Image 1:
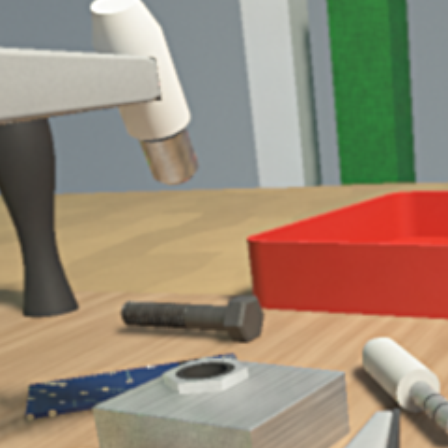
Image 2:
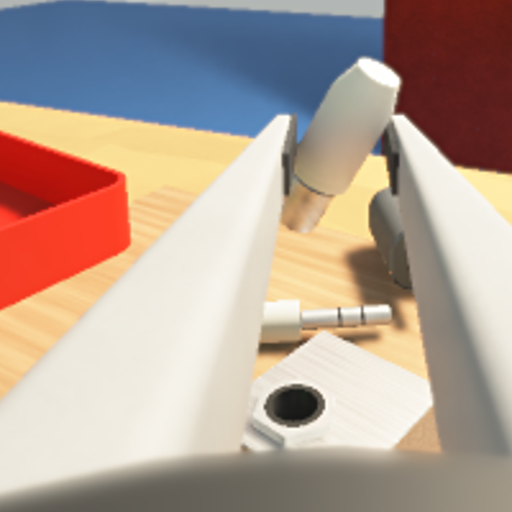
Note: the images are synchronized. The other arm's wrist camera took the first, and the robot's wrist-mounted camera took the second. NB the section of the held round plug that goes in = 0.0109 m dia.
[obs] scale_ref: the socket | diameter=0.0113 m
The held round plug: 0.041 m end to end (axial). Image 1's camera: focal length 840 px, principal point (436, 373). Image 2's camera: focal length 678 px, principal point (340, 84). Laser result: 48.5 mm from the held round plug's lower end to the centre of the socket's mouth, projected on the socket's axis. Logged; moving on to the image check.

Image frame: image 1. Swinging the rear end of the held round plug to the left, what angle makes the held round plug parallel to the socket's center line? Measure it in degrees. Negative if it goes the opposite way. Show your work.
Leading end at (177, 175)
30 mm back along its center line: (133, 54)
If it were straight, that would be at (158, 38)
The difference has a component of 26.7 px to the left
At about 4.84 px/mm, that's 26.7 / 4.84 = 5.5 mm
Its rear end leans asin(5.5 / 30) = 11° that way, so its leading end points to the right
=> -11

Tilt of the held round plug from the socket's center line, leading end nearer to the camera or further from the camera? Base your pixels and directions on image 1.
Further

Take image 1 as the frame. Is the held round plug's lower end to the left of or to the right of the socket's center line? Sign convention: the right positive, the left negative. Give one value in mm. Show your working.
Leading end at (177, 175), socket at (205, 370)
Gap along the axis ≈ 48.5 mm
Pushed straight in, it lands at (204, 370)
Its miss has a component of 0.6 px to the left
Scale that way ≈ 4.09 px/mm
Offset = 0.6 / 4.09 = 0.1 mm
=> -0.1
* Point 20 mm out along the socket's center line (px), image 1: (194, 293)
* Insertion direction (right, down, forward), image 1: [0.04, 0.95, 0.32]
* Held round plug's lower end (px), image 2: (291, 220)
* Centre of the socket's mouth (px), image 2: (294, 404)
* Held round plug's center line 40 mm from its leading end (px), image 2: (377, 75)
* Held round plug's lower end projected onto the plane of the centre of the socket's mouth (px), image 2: (294, 405)

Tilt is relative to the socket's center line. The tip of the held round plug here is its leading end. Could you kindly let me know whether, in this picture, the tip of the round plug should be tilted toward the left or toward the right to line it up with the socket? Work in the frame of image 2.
The tip should be tilted toward the right.
